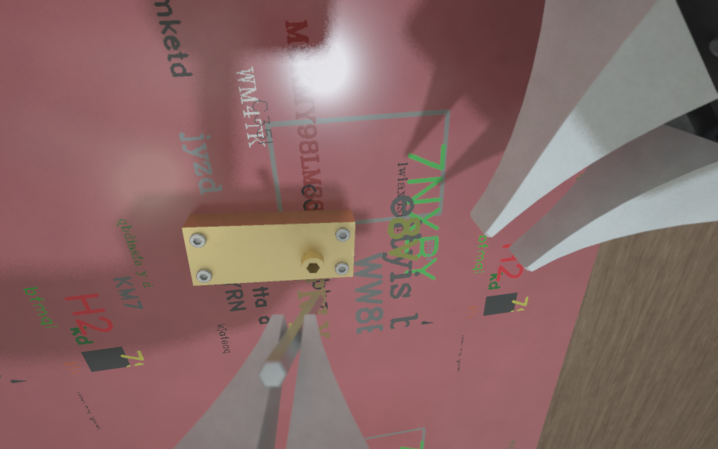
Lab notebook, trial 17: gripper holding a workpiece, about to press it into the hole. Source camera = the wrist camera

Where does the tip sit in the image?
(317, 299)
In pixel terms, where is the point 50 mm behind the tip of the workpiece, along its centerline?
(297, 333)
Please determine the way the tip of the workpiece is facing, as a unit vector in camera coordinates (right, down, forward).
[0.00, 0.03, 1.00]
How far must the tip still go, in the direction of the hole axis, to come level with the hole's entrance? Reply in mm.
16.6 mm
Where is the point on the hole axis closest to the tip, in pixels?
(315, 291)
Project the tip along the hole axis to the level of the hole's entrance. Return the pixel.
(315, 275)
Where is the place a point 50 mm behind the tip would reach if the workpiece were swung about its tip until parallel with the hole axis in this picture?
(328, 413)
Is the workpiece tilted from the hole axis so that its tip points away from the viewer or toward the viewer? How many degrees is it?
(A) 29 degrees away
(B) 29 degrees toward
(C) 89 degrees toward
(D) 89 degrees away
A
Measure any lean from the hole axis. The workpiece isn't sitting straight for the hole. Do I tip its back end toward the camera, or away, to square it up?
Away
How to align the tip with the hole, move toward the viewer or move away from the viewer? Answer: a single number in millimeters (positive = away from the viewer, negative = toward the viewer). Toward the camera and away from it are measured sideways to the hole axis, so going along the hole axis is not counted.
-3.9
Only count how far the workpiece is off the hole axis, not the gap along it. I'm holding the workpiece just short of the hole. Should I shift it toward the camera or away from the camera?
I should shift it toward the camera.
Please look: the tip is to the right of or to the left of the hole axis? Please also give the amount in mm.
Right, 0.5 mm
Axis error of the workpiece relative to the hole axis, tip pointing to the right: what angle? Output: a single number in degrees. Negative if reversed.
7
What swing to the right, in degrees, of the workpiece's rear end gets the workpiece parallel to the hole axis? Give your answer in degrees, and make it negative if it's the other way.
7
